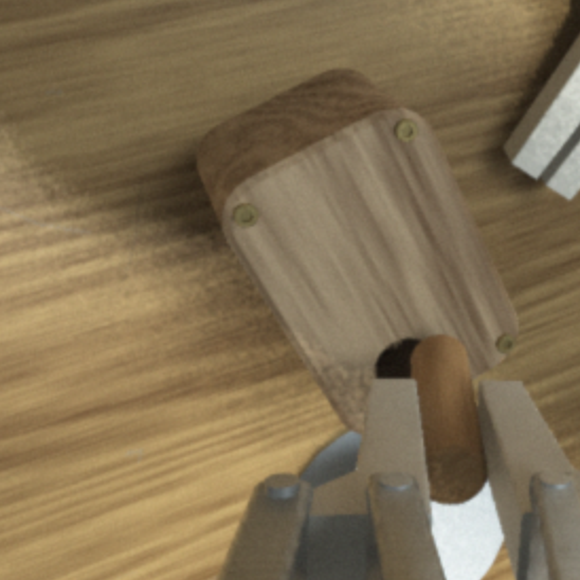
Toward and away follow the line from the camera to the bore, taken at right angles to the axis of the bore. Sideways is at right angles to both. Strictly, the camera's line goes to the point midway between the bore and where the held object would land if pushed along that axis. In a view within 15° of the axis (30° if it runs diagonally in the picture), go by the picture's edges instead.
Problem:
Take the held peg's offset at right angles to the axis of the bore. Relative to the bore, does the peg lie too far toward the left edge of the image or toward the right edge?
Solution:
It lies too far toward the right edge.
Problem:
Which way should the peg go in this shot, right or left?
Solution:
It should go left.
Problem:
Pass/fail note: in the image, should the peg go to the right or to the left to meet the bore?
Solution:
To the left
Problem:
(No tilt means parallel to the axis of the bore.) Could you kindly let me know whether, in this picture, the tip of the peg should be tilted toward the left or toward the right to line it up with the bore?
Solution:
The tip should be tilted toward the left.
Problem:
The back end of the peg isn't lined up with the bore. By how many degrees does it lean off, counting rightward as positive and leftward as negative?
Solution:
-14°
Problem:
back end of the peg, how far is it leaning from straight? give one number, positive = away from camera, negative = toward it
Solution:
-10°
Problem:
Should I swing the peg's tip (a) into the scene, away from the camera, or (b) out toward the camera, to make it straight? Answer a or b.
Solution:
b
